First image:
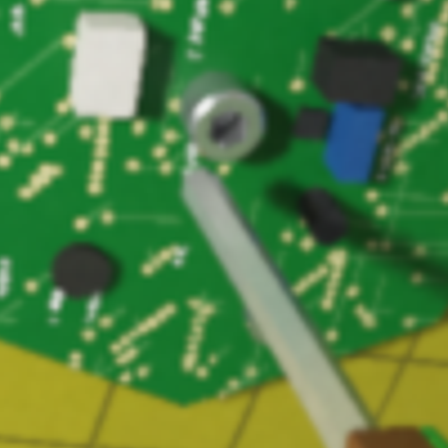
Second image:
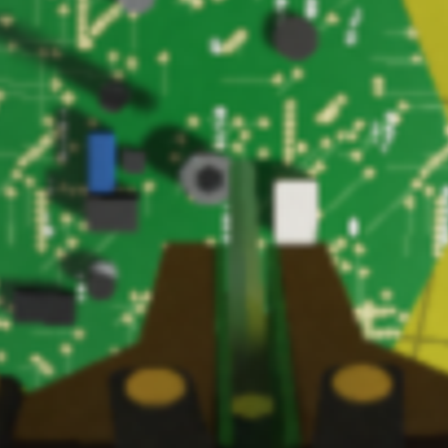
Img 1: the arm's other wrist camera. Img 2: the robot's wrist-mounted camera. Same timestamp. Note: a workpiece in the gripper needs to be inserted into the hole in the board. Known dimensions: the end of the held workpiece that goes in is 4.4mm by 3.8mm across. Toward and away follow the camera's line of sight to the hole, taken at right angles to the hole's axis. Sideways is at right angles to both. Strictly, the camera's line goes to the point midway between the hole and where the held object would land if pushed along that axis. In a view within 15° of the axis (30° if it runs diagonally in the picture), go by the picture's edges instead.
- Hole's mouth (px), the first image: (228, 129)
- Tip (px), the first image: (199, 184)
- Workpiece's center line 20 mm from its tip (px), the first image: (255, 273)
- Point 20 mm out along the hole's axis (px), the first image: (279, 220)
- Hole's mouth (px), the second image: (209, 179)
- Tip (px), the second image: (240, 169)
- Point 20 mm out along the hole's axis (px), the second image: (211, 210)
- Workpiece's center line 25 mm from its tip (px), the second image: (242, 223)
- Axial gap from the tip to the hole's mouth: 7.0 mm
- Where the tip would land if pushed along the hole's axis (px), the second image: (239, 160)
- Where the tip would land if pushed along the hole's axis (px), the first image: (184, 154)
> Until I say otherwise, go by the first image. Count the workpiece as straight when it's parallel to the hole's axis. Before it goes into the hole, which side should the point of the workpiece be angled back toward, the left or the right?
It should be angled back toward the right.
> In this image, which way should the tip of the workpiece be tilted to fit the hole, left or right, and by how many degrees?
Right, 3.8 degrees
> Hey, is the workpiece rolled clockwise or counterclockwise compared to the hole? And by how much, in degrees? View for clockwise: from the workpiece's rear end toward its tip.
Unclear from this view: probably between 19.0° clockwise and 14.0° counterclockwise. I'd look again from closer, or from another side.
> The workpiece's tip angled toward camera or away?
away
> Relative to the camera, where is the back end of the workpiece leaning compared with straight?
Toward the camera
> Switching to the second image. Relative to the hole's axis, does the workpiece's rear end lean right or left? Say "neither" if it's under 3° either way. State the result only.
neither
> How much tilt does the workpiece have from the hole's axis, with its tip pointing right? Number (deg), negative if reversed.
1.7
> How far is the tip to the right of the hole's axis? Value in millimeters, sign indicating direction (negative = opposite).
4.9
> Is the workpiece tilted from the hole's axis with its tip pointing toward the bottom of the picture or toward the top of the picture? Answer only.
Up
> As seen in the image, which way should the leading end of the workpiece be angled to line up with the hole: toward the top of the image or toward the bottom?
bottom
